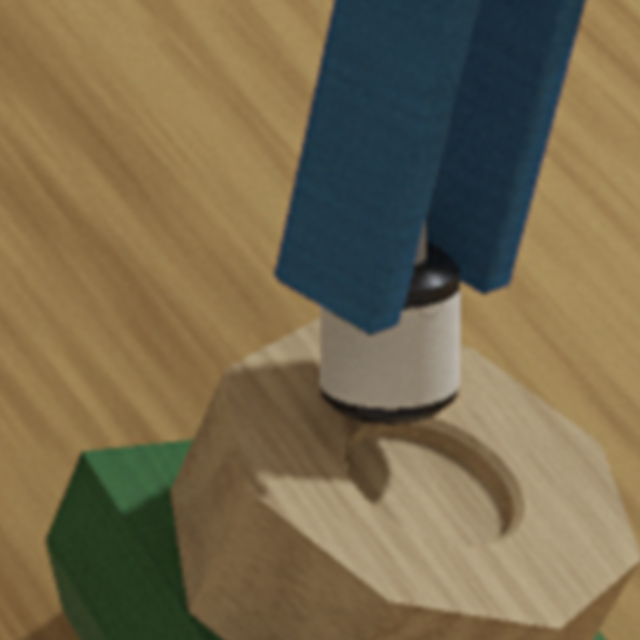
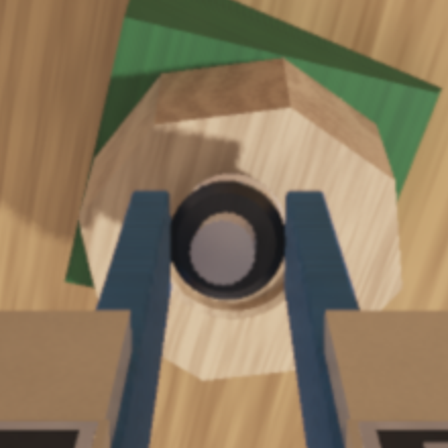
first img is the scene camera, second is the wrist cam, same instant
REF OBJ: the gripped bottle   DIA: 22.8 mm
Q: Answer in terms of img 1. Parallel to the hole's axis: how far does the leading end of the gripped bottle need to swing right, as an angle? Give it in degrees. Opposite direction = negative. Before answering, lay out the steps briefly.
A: Leading end at (389, 402)
10 mm back along its center line: (389, 346)
If it were straight, that would be at (412, 357)
The difference has a component of 25.0 px left
At about 6.11 px/mm, that's 25.0 / 6.11 = 4.1 mm
Its rear end leans asin(4.1 / 10) = 24° that way, so its leading end points right
Answer: -24
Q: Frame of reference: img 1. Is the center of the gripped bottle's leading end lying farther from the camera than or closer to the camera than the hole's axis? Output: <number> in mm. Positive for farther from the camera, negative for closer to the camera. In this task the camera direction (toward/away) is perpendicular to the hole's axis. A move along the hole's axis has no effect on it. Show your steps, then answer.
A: Img 1: leading end at (389, 402), hole at (433, 476)
Img 2: leading end at (232, 225), hole at (232, 261)
Let g be the gap along the axis, d the offset away from img 1's camera, and s the offset to the right in img 1
s ≈ -11.9 mm
In img 1 it looks 7.5 mm out along the axis: 0.82 g + 0.57 d + 0.01 s = 7.5
In img 2 it looks 0.0 mm across the axis (right is positive): 0.91 d + 0.42 s = 0.0
Solving: g = 5.5 mm, d = 5.5 mm
Answer: 5.5
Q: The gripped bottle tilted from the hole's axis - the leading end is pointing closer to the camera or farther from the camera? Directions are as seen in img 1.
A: Closer
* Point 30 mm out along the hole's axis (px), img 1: (505, 338)
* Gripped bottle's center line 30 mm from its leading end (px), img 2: (224, 246)
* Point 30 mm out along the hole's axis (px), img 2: (234, 349)
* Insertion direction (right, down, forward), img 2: [0.00, -0.42, 0.91]
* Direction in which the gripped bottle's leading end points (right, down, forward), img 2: [0.05, 0.01, 1.00]
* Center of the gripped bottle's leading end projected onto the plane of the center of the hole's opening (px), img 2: (232, 212)
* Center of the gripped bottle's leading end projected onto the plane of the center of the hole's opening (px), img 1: (378, 426)
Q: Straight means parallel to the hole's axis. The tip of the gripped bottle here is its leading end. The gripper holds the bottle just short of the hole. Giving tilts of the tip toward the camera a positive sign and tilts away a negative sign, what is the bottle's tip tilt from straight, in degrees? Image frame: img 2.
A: -25°
